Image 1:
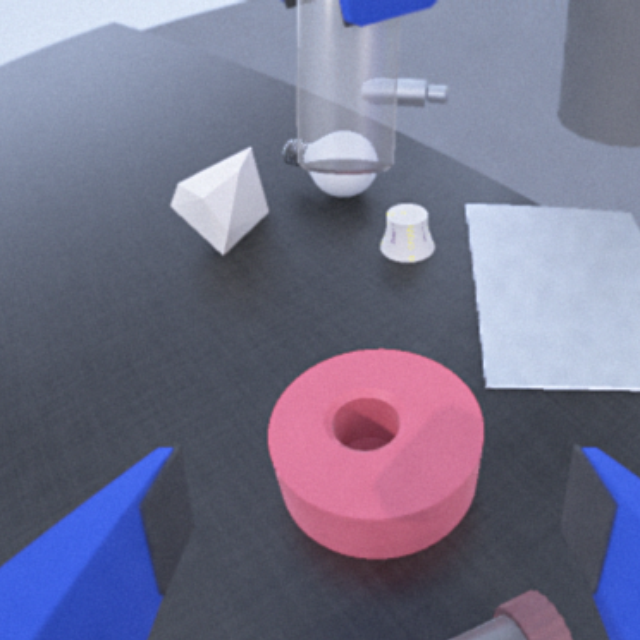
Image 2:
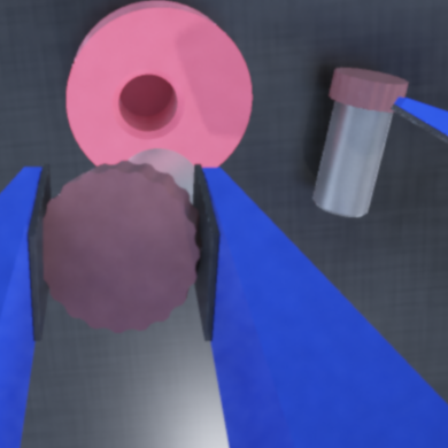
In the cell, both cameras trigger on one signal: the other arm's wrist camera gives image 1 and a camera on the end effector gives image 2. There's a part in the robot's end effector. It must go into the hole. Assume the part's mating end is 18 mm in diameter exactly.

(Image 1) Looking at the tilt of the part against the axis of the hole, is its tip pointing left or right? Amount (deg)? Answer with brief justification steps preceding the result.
Tip at x=345, y=166
20 mm back along its center line: x=347, y=61
If it were straight, that would be at x=337, y=66
The difference has a component of 10.9 px right
At about 5.75 px/mm, that's 10.9 / 5.75 = 1.9 mm
Its tail end leans asin(1.9 / 20) = 5° that way, so its tip points left
So: 5° left
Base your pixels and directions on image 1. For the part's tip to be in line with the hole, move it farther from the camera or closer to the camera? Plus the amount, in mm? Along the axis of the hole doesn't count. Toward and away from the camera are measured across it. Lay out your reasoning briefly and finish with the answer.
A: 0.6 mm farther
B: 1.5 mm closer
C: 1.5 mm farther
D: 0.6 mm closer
Image 1: tip at x=345, y=166, hole at x=365, y=418
Image 2: tip at x=159, y=191, hole at x=148, y=104
Let g be the gap along the axis, d the offset away from image 1's camera, and s the offset to the right in image 1
s ≈ 0.2 mm
In image 1 it looks 47.3 mm out along the axis: 0.64 g + 0.77 d = 47.3
In image 2 it looks 17.7 mm out along the axis: 0.26 g - 0.59 d - 0.77 s = 17.7
Solving: g = 72.1 mm, d = 1.5 mm
So: B
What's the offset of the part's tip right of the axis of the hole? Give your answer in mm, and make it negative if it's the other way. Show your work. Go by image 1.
Tip at x=345, y=166, hole at x=365, y=418
Gap along the axis ≈ 72.8 mm
Pushed straight in, it lands at x=366, y=414
Its miss has a component of 0.9 px right
Scale that way ≈ 3.75 px/mm
Offset = 0.9 / 3.75 = 0.2 mm
So: +0.2
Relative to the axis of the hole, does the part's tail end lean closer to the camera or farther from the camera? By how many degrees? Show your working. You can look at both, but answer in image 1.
If it were straight, the part would be seen about 63° from end-on
It's seen about 79° from end-on
Its tail end leans 79 - 63 = 16° farther from the camera, so its tip points closer to the camera
So: 16° farther
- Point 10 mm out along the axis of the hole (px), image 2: x=149, y=113
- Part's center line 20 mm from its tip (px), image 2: x=144, y=212
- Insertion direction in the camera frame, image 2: [0.00, -0.28, 0.96]
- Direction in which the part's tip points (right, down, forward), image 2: [0.19, -0.08, 0.98]
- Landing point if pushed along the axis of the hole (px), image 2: x=144, y=102
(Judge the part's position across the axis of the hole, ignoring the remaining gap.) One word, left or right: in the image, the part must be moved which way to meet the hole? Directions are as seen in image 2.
right
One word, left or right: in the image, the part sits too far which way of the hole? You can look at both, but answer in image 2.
left
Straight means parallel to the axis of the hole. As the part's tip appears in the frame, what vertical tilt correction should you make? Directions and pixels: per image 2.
Tip tilted up
